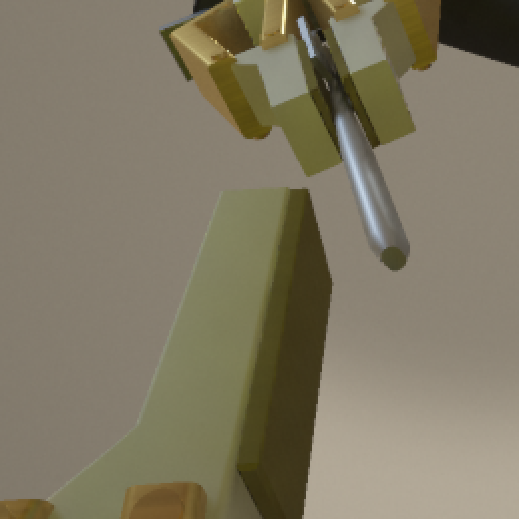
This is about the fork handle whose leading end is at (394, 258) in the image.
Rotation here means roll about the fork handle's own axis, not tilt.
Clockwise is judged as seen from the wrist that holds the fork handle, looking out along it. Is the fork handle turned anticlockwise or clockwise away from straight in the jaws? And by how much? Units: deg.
clockwise, 14°
